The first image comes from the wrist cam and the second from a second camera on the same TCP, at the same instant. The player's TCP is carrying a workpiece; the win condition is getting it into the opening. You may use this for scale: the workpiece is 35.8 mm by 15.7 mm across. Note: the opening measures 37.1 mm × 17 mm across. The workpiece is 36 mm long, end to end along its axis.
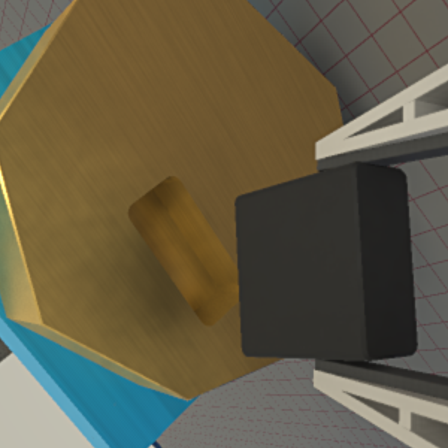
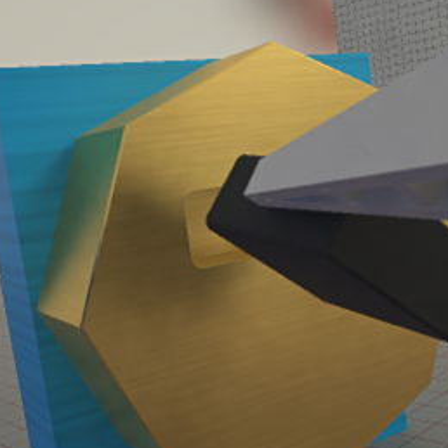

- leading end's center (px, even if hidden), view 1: [263, 275]

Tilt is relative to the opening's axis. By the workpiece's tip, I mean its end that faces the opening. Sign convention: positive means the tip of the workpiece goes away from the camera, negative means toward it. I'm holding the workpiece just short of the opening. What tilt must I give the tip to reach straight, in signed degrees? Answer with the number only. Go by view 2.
2
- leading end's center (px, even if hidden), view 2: [287, 232]
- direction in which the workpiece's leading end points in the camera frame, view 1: [-0.63, 0.08, 0.77]

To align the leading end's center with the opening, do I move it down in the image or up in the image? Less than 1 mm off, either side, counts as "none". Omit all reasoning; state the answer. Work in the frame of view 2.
up

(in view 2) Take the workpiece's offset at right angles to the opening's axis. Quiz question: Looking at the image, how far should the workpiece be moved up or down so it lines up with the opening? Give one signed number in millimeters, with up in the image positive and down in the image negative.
+2.8 mm

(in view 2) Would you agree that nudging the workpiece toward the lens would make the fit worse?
Yes

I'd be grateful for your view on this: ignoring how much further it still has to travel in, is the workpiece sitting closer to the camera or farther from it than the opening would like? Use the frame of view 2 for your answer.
closer
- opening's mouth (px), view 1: [191, 252]
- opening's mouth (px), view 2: [260, 218]
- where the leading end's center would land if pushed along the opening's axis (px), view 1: [212, 276]
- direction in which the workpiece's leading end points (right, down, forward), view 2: [-0.57, -0.16, 0.80]
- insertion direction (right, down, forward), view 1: [-0.57, 0.01, 0.82]

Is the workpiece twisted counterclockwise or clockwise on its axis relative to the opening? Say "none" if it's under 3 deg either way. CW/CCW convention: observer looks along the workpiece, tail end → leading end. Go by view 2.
clockwise

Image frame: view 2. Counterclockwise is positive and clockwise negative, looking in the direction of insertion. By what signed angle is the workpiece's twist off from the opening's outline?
-38°
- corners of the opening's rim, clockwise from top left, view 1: [123, 210], [174, 171], [251, 289], [207, 330]
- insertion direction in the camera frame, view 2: [-0.56, -0.05, 0.83]
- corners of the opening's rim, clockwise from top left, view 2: [181, 192], [320, 171], [328, 241], [193, 270]
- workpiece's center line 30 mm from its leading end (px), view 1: [364, 263]
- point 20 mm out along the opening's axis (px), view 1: [234, 249]
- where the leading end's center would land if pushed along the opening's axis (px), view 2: [229, 230]
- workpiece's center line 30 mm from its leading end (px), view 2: [394, 256]
